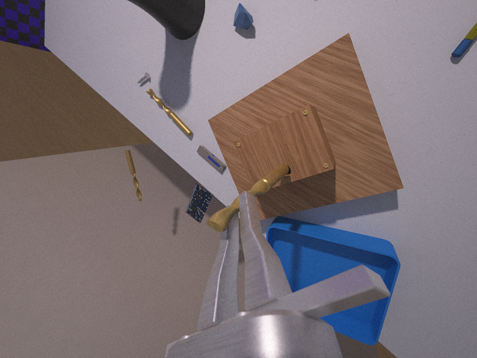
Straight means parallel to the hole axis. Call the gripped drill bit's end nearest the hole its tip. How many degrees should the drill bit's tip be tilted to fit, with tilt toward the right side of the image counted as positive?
-3°

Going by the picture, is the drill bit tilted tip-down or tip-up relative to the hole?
tip-up

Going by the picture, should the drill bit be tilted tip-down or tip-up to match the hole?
tip-down

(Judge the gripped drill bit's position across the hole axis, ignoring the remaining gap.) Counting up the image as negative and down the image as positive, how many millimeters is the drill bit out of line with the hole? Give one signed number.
-4.8 mm

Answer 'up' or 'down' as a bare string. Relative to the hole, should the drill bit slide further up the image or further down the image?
down

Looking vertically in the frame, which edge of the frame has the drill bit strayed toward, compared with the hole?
The top edge
